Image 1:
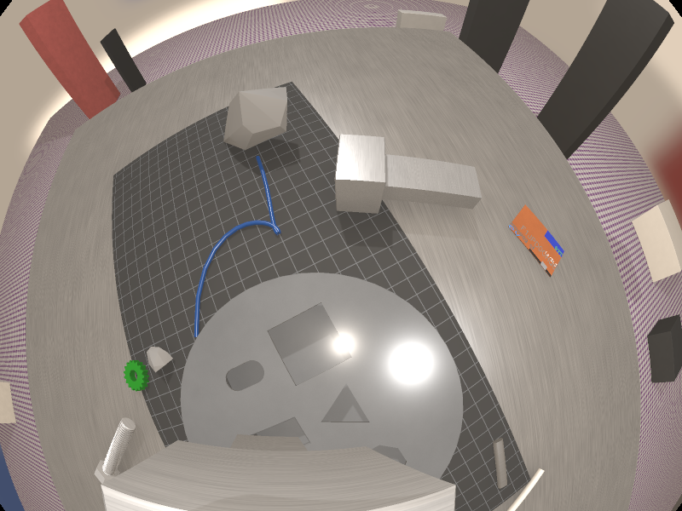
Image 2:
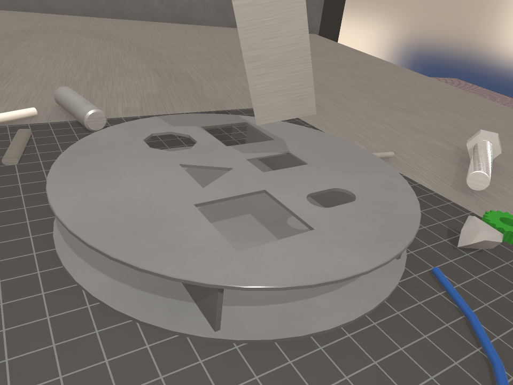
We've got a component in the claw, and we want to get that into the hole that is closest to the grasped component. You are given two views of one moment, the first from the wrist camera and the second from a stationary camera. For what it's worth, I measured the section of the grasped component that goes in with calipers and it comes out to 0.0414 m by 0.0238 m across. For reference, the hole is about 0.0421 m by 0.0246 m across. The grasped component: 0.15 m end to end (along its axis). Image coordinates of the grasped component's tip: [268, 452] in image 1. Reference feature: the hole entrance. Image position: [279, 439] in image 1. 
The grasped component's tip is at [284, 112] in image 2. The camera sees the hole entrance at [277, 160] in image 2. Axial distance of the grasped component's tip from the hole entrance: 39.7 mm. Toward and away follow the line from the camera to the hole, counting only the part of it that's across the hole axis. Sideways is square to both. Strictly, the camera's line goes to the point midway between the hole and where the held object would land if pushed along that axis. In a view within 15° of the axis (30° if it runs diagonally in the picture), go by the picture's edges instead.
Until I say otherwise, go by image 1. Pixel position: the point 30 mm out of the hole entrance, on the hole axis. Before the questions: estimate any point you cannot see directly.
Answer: [270, 453]
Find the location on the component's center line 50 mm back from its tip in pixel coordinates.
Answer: [270, 475]
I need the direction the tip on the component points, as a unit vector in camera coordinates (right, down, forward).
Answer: [-0.28, 0.44, 0.85]
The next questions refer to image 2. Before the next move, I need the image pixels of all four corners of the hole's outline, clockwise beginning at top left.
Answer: [245, 158], [290, 151], [309, 163], [263, 171]
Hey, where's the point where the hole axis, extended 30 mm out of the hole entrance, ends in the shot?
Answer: [283, 123]
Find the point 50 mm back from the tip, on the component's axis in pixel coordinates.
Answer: [273, 40]
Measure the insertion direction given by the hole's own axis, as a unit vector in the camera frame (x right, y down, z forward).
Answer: [-0.11, 0.88, 0.47]
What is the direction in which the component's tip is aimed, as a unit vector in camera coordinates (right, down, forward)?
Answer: [0.17, 0.78, 0.61]
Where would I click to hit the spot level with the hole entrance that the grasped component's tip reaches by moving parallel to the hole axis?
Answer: [277, 163]
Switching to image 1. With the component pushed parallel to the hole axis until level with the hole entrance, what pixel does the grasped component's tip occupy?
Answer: [280, 434]
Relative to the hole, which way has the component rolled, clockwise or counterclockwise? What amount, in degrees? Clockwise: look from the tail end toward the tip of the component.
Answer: Clockwise, 29 deg
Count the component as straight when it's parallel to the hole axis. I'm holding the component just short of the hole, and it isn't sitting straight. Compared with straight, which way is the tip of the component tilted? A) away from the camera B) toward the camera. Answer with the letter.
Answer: A
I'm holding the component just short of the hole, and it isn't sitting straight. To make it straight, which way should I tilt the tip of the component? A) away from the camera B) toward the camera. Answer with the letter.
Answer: B
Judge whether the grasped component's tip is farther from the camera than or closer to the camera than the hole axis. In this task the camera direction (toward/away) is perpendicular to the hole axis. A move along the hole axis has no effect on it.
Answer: Closer
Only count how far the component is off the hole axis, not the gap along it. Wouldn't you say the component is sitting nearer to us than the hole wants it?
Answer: Yes
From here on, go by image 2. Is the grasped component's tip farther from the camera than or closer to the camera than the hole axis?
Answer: Closer
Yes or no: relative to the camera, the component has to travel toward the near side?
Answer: No
